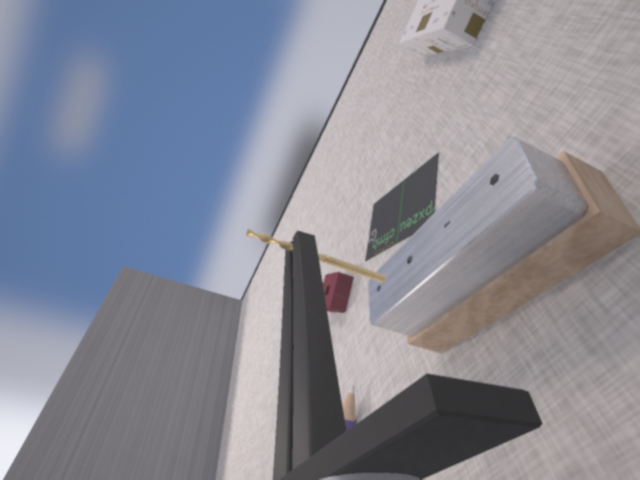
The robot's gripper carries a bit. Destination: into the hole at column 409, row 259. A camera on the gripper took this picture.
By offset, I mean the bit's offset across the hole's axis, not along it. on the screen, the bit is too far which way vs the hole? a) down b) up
a
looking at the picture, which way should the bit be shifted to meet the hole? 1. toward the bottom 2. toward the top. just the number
2
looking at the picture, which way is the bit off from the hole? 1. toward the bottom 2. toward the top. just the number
1
